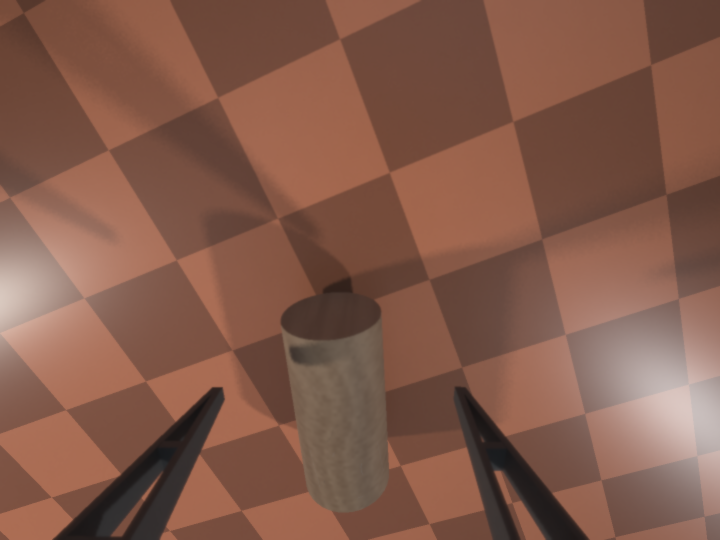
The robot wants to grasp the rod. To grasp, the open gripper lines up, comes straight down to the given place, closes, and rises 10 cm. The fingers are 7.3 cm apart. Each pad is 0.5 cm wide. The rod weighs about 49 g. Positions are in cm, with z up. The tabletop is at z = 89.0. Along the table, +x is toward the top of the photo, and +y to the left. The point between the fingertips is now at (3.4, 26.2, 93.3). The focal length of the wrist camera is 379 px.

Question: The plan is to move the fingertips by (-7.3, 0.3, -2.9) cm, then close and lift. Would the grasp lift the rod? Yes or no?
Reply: No

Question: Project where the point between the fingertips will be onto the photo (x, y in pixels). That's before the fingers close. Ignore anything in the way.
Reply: (339, 479)

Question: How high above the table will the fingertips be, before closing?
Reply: 1.3 cm
